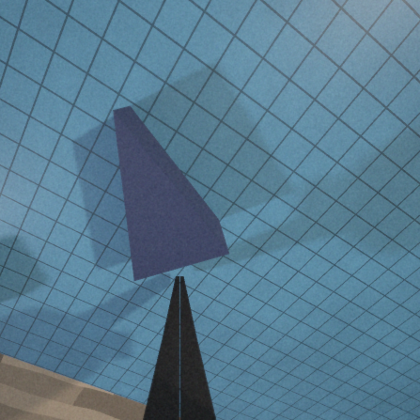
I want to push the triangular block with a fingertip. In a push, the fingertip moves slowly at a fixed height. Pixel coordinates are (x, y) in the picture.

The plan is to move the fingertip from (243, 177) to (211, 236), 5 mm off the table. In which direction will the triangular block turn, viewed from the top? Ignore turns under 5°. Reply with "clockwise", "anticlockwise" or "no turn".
clockwise
